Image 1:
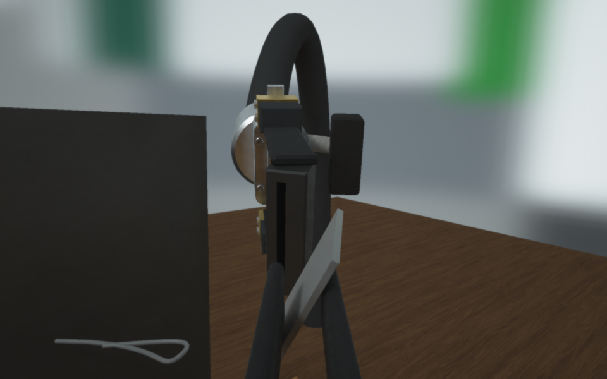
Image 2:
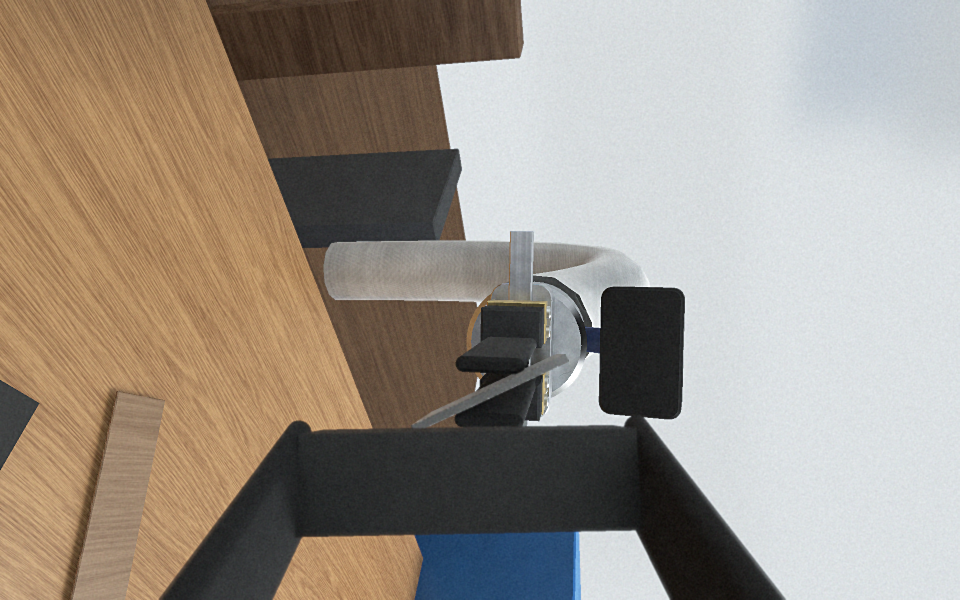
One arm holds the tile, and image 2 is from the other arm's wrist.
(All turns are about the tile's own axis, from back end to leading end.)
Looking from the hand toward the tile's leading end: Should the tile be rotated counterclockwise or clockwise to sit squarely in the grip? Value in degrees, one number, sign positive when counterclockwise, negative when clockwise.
26

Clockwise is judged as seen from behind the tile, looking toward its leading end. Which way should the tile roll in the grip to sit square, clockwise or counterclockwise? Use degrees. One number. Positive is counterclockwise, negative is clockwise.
26
